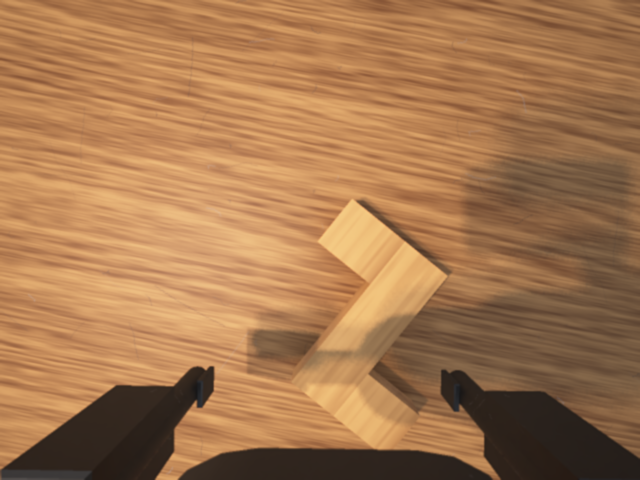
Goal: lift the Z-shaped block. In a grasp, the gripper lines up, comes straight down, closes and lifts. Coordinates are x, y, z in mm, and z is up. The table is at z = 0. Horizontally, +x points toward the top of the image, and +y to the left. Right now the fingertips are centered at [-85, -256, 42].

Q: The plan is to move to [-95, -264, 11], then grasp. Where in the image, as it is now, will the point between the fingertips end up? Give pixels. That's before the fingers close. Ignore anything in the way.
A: [339, 371]

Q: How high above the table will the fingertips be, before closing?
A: 11 mm

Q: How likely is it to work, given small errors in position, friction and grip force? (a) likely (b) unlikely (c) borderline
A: a
